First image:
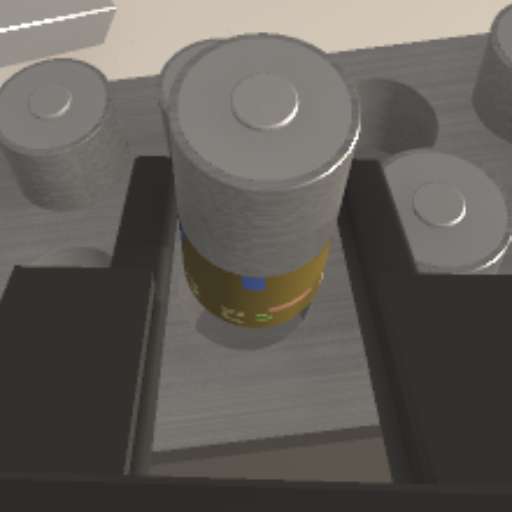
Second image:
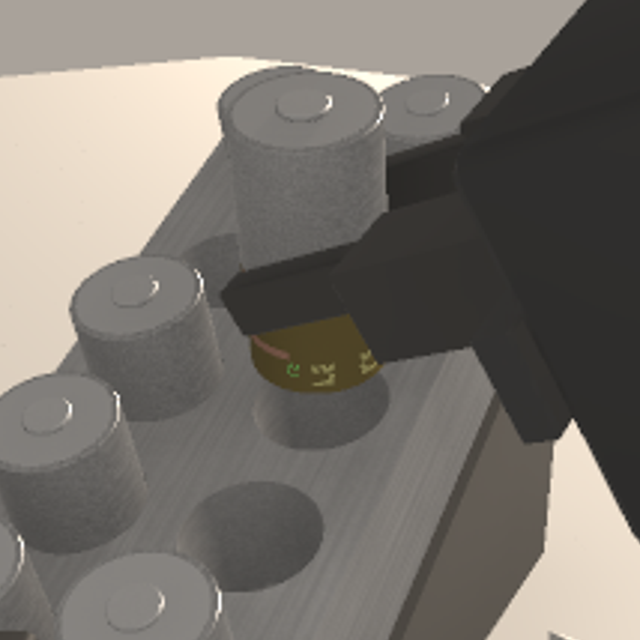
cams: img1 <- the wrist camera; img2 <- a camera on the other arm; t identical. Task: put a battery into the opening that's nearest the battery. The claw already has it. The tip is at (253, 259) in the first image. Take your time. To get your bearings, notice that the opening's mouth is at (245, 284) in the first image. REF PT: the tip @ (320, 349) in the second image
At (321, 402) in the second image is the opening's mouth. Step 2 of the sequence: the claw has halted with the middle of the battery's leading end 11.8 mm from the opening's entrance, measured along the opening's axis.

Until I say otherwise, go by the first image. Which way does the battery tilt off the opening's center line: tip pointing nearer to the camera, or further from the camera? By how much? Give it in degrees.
4° further

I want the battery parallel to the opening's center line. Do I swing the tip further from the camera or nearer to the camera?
nearer

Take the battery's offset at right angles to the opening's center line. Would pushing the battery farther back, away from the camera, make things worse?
No

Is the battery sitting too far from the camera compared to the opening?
No

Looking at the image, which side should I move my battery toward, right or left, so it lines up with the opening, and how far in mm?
Left, 1.9 mm
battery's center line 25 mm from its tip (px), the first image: (257, 194)
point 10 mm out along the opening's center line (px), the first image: (243, 260)
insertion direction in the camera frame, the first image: [0.09, 0.65, 0.75]
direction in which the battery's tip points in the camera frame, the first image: [0.03, 0.61, 0.79]
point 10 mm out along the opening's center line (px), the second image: (313, 362)
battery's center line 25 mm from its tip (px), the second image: (312, 237)
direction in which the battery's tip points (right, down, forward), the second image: [0.09, 0.72, 0.69]
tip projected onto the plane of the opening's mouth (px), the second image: (329, 396)
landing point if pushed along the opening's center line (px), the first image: (255, 287)

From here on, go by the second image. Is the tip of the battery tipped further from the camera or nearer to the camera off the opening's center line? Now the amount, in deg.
1° nearer

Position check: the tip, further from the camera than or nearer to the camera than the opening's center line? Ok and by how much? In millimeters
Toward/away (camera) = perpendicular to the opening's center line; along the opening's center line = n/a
1.2 mm further

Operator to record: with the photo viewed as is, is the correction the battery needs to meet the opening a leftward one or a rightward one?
Leftward

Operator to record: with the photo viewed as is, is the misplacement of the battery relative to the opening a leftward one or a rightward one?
Rightward
